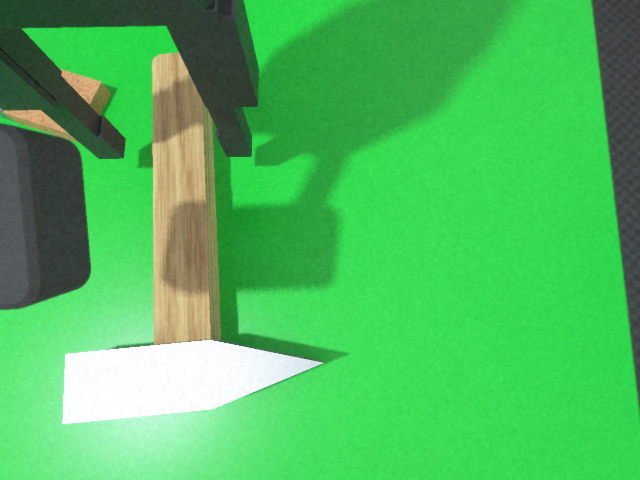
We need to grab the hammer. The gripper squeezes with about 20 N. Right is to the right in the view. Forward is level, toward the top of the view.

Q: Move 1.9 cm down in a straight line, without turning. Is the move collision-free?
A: Yes
